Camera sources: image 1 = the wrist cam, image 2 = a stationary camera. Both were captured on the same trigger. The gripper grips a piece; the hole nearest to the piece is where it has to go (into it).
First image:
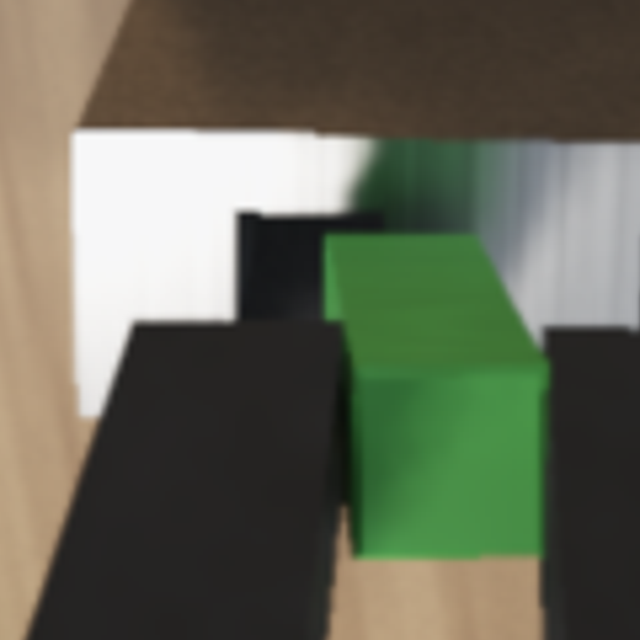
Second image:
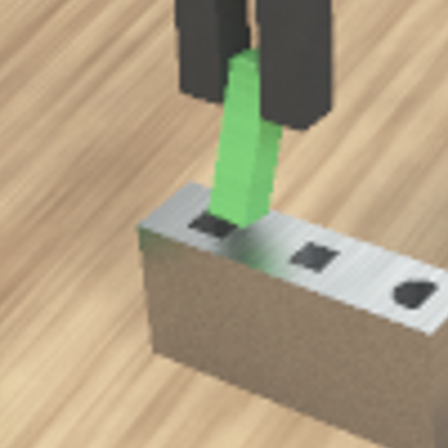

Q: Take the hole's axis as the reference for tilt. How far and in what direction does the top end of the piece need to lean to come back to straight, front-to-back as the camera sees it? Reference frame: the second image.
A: 7° toward the camera
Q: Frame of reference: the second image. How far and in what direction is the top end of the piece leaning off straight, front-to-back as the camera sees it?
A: 7° away from the camera
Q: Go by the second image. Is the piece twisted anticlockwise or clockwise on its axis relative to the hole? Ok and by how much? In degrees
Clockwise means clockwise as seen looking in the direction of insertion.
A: 0°
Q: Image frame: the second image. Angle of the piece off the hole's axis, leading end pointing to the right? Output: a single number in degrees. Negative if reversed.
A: -12
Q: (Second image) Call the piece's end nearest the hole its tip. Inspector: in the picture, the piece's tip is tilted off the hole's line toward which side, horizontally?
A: Left
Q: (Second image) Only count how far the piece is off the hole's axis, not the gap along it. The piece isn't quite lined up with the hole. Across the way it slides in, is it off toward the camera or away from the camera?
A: toward
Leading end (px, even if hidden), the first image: [399, 307]
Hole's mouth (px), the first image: [307, 280]
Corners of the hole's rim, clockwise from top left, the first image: [231, 208], [384, 211], [382, 351], [231, 348]
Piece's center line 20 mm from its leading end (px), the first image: [419, 368]
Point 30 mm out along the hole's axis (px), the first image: [278, 476]
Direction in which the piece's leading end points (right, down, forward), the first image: [-0.12, -0.04, 0.99]
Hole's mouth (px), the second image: [216, 221]
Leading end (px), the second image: [238, 214]
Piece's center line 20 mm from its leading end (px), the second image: [249, 144]
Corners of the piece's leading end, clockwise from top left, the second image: [211, 213], [233, 202], [265, 216], [242, 228]
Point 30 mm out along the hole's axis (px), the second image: [207, 124]
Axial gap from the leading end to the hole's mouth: 4.7 mm
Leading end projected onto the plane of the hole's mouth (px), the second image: [239, 229]
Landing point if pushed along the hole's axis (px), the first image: [401, 280]
